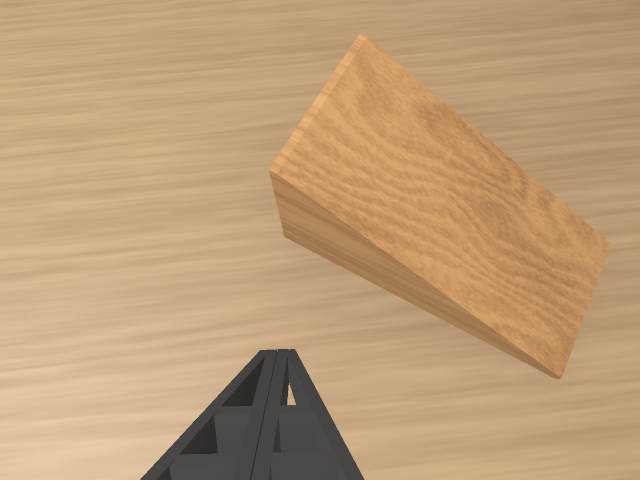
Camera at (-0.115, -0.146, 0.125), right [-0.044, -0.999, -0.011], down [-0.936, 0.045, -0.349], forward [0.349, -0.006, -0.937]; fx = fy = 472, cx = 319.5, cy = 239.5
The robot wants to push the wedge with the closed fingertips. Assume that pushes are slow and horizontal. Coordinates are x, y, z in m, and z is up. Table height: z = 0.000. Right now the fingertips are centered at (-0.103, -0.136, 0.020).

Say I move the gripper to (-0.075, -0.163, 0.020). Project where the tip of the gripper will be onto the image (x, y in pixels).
(387, 233)

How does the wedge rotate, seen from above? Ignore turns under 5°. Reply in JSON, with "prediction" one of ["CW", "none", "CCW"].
{"prediction": "none"}
